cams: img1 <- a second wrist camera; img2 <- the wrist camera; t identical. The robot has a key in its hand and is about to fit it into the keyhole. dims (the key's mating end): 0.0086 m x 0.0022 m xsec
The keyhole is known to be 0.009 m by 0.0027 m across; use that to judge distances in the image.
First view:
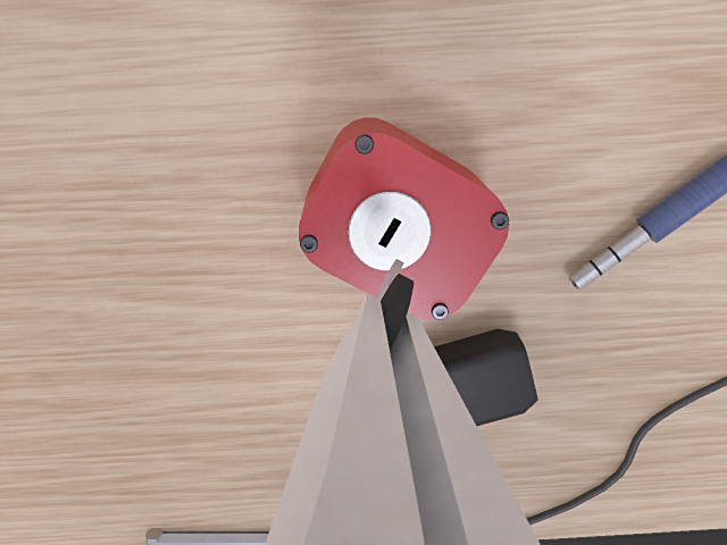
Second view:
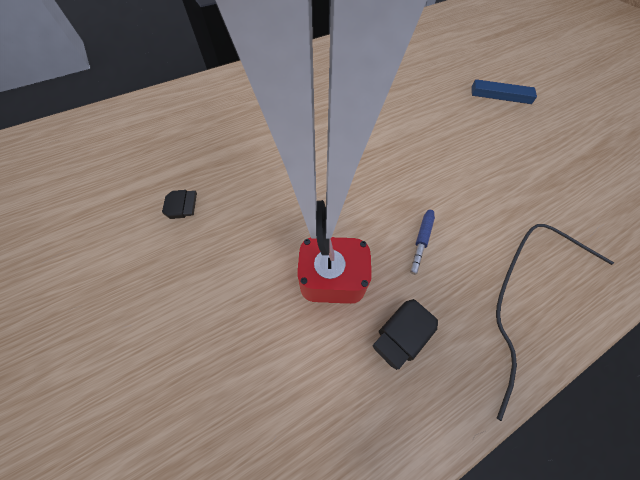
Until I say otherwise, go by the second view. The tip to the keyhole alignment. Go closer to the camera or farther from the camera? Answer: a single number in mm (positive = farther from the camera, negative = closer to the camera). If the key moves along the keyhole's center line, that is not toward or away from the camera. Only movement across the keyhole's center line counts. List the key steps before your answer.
The second view: tip at x=332, y=256, keyhole at x=329, y=263
The first view: tip at x=394, y=268, keyhole at x=389, y=232
Let g be the gap along the axis, d the offset away from the second view's camera, and s the offset to the right in the second view
s ≈ 1.9 mm
In the second view it looks 4.8 mm out along the axis: 0.4 g + 0.92 d - 0.01 s = 4.8
In the first view it looks 9.2 mm out along the axis: 0.3 g - 0.67 d + 0.68 s = 9.2
Solving: g = 19.3 mm, d = -3.2 mm
Final answer: +3.2

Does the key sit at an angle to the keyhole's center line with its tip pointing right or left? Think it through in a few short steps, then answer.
Tip at x=332, y=256
50 mm back along its center line: x=320, y=222
If it were straight, that would be at x=336, y=215
The difference has a component of 15.0 px left
At about 1.93 px/mm, that's 15.0 / 1.93 = 7.8 mm
Its tail end leans asin(7.8 / 50) = 9° that way, so its tip points right
Final answer: right

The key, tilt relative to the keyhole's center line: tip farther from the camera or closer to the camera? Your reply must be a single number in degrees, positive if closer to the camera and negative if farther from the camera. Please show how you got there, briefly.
Tip at x=332, y=256
50 mm back along its center line: x=320, y=222
If it were straight, that would be at x=336, y=215
The difference has a component of 7.0 px closer to the camera
At about 1.62 px/mm, that's 7.0 / 1.62 = 4.3 mm
Its tail end leans asin(4.3 / 50) = 5° that way, so its tip points farther from the camera
Final answer: -5

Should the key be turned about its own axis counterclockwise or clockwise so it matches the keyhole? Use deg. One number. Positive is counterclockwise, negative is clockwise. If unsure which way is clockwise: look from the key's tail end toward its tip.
-3
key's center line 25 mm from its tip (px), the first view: x=382, y=308
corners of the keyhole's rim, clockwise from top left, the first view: x=394, y=217, x=402, y=221, x=386, y=248, x=377, y=244
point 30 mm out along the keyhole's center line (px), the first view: x=398, y=270
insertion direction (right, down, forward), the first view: [-0.03, -0.36, 0.93]
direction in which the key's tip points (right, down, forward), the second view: [0.16, 0.42, 0.89]
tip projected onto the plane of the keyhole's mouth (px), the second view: x=331, y=267
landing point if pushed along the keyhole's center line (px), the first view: x=389, y=245

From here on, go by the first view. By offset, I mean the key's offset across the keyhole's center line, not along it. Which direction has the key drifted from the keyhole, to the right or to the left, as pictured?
It has drifted to the left.

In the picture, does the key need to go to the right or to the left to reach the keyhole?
It needs to go to the right.
